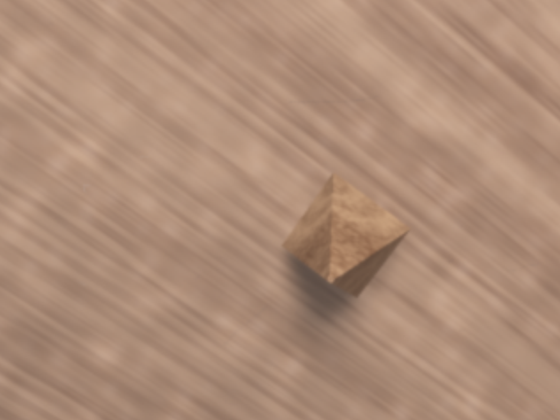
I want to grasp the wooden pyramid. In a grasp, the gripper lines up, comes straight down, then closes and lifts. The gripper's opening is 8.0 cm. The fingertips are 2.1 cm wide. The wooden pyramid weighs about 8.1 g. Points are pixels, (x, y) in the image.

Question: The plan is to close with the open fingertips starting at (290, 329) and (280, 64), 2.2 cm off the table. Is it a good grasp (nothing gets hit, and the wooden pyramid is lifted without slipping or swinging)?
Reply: No.
